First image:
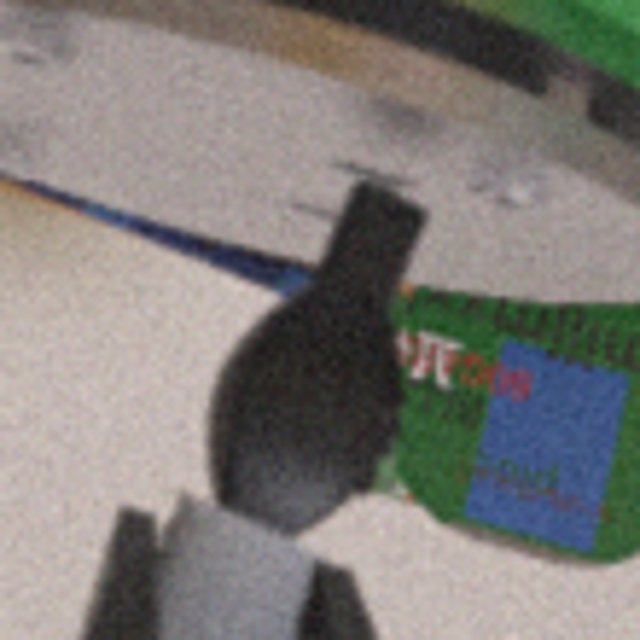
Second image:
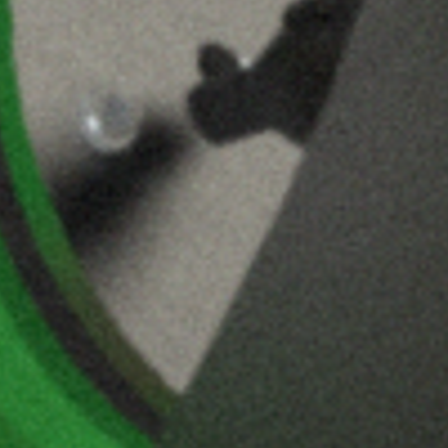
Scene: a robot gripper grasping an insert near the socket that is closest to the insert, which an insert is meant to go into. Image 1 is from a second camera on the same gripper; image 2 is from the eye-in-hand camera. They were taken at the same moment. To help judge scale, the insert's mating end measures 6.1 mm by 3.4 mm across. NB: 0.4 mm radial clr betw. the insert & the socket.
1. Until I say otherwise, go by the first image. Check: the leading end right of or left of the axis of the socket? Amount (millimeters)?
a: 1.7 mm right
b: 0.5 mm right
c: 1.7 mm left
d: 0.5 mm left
a
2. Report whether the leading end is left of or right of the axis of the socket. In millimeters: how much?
1.7 mm right
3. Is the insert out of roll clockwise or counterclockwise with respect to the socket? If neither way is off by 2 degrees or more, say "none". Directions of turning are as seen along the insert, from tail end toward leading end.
clockwise
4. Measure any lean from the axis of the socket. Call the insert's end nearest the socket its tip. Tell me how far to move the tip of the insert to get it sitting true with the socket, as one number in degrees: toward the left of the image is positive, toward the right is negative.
8°
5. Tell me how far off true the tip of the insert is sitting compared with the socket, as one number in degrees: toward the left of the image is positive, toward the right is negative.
-8°
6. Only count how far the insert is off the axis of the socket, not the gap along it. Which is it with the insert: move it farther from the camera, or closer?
Move it farther from the camera, 6.7 mm.
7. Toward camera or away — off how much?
6.7 mm toward the camera.
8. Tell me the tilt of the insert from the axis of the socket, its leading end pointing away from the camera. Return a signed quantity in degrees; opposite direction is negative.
1
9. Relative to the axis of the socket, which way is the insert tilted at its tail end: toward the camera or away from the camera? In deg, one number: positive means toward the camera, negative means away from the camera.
1
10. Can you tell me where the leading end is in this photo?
(392, 196)
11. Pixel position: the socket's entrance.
(373, 176)
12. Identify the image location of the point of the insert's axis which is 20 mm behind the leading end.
(281, 458)
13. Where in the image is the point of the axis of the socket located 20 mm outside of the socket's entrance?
(304, 440)
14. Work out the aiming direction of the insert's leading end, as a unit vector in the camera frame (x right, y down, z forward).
[0.40, -0.88, 0.28]
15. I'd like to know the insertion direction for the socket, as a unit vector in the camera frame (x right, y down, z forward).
[0.26, -0.93, 0.27]
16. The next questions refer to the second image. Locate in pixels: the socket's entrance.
(228, 74)
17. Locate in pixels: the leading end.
(206, 115)
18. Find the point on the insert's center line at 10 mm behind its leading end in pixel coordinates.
(289, 87)
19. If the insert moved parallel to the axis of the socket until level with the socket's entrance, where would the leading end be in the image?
(189, 125)
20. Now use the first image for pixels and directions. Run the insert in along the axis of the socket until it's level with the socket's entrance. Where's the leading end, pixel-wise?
(400, 164)
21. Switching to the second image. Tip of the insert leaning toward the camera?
Yes
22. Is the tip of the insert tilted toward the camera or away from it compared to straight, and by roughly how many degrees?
Toward the camera, 4°
